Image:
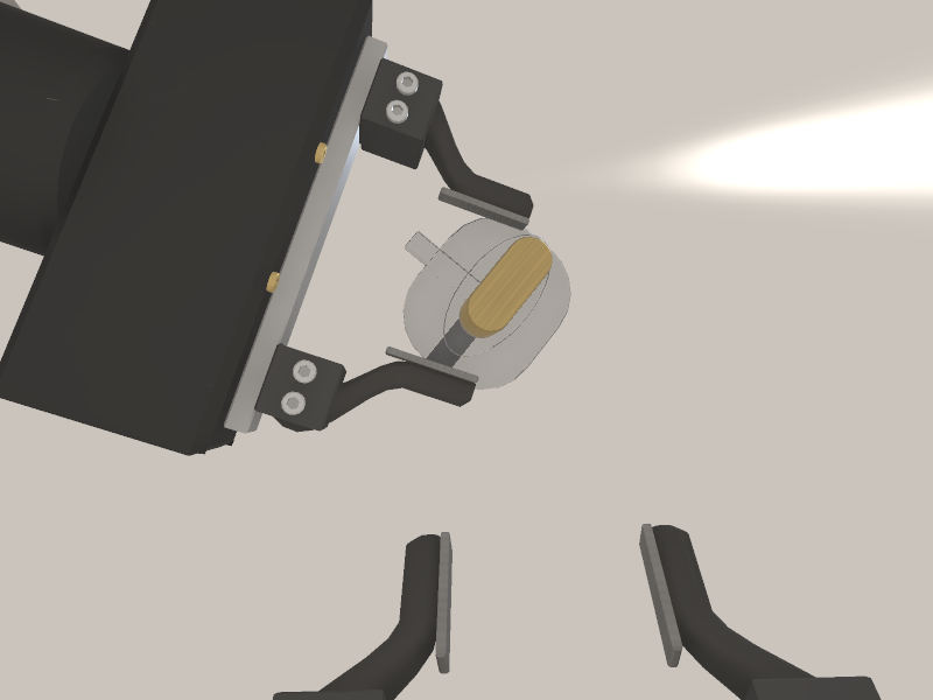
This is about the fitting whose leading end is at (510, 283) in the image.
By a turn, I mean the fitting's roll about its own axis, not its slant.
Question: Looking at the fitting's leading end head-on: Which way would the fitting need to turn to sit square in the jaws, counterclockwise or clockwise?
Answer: counterclockwise
